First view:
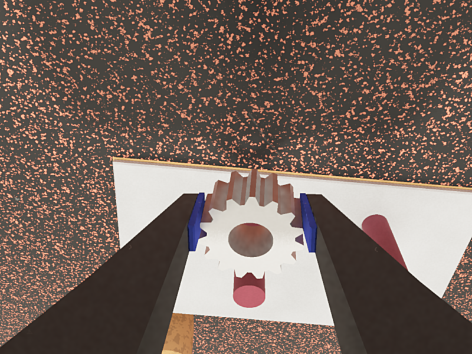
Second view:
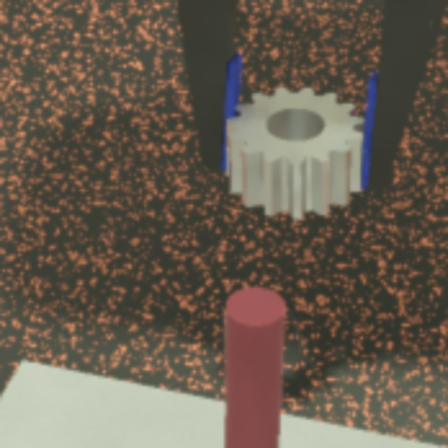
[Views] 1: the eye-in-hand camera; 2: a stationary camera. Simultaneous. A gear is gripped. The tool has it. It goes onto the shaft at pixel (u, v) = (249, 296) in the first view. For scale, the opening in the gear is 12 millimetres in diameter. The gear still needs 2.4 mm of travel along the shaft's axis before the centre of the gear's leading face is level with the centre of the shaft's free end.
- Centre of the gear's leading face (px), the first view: [252, 210]
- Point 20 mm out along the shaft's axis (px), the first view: [248, 348]
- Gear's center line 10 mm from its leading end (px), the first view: [251, 232]
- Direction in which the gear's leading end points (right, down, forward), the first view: [0.08, -0.54, 0.84]
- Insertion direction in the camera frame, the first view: [0.03, -0.54, 0.84]
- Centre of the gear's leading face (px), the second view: [296, 177]
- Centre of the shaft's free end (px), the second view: [255, 306]
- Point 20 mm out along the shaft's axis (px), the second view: [258, 222]
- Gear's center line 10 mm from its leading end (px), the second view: [295, 137]
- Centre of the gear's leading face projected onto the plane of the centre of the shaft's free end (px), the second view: [295, 187]
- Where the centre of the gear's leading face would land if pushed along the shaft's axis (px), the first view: [252, 205]
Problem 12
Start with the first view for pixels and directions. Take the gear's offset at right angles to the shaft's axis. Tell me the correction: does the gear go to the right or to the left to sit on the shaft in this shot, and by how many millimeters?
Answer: To the left, 1.0 millimeters
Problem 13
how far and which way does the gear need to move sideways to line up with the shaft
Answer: 1.0 mm left
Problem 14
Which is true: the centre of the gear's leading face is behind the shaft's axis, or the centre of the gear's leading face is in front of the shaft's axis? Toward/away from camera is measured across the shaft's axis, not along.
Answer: In front
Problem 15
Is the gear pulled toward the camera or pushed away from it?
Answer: pulled
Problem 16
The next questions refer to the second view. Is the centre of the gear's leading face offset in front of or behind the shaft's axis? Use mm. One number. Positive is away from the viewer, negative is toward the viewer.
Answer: 38.3
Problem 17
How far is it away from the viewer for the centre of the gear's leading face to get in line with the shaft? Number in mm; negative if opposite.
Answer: -38.3
